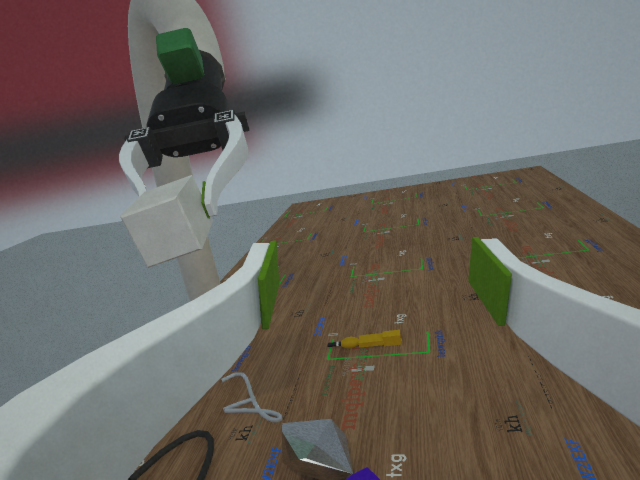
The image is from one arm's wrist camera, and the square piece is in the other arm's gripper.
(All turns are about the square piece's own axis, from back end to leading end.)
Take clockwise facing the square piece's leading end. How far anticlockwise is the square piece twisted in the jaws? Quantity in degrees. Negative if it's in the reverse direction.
8
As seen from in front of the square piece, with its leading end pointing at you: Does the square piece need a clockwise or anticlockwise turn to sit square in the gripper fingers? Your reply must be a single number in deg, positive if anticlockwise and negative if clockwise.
-8
